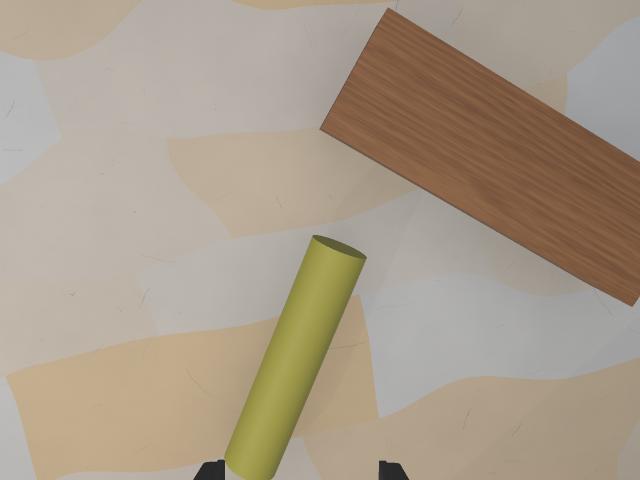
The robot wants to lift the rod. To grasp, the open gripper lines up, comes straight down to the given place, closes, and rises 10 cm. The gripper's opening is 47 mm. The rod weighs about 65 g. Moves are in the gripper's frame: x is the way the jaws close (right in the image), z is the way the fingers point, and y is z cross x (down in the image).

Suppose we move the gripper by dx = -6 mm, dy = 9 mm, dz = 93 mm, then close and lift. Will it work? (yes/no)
no

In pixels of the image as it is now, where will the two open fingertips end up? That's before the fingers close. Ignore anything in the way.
(242, 370) and (340, 371)

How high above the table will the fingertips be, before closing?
20 mm

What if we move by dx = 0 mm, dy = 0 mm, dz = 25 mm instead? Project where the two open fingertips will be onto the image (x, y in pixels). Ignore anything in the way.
(235, 428) and (369, 429)

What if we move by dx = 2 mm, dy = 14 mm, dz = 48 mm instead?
(249, 428) and (366, 429)

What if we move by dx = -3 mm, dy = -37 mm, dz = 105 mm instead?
(249, 270) and (346, 272)

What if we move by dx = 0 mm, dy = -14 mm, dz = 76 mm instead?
(250, 337) and (357, 338)
